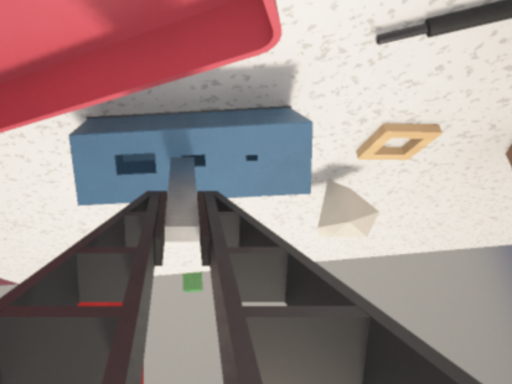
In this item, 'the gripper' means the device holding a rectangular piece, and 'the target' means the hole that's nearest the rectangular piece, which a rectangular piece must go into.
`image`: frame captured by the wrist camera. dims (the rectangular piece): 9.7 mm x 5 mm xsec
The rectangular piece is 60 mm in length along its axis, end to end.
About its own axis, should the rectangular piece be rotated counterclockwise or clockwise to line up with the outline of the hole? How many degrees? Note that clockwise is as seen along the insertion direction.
3° counterclockwise
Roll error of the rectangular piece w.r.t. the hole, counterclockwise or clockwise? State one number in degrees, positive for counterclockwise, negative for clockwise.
-3
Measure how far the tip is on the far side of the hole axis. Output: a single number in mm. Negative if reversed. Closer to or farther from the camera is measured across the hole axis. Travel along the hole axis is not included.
0.4
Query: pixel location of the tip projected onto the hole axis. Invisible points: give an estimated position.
[193, 161]
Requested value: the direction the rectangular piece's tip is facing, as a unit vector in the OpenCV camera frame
[0.00, -0.33, 0.95]
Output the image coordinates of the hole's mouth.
[193, 161]
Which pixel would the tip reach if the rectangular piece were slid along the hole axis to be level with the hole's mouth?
[182, 162]
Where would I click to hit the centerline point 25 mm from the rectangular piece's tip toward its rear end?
[182, 186]
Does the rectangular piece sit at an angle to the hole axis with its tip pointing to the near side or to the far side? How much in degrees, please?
3° to the near side
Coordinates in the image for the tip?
[182, 162]
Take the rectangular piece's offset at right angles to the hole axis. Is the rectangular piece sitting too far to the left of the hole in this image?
Yes
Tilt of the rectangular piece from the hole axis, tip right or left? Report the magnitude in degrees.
0°
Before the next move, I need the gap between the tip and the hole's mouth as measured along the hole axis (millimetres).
0.3
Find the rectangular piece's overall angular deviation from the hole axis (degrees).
3
